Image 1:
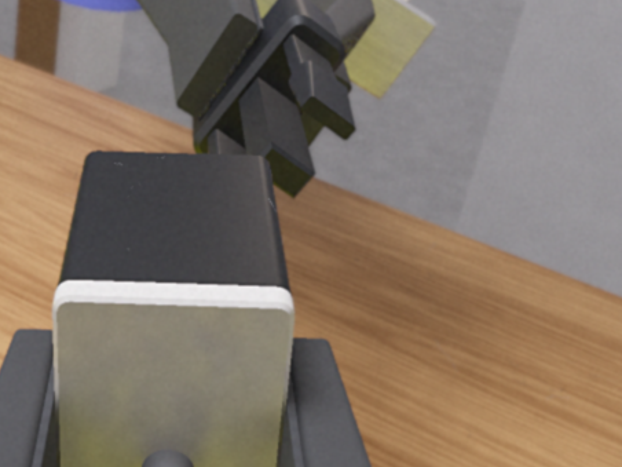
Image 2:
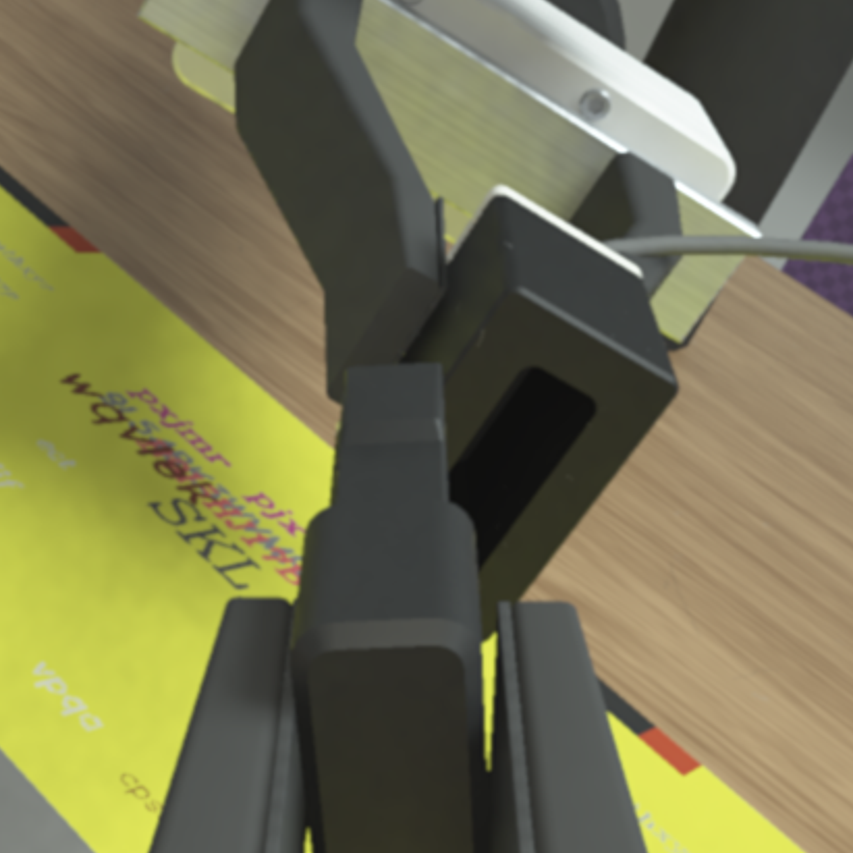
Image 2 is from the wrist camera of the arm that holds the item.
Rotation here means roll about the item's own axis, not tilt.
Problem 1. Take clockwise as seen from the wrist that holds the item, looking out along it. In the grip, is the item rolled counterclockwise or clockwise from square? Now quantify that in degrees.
Counterclockwise, 4 degrees
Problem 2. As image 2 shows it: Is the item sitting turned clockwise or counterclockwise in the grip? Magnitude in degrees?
Counterclockwise, 4 degrees
